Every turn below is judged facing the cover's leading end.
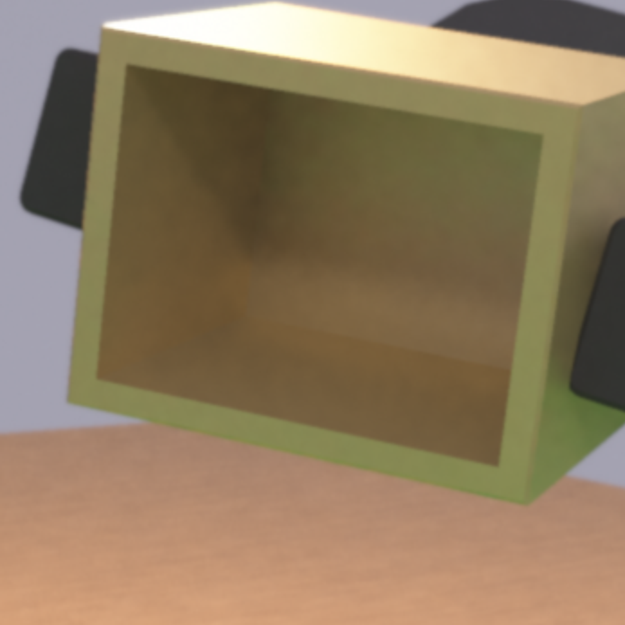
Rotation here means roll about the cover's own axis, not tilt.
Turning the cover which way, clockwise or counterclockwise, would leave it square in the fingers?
clockwise
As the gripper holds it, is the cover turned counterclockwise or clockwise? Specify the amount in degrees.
6° counterclockwise
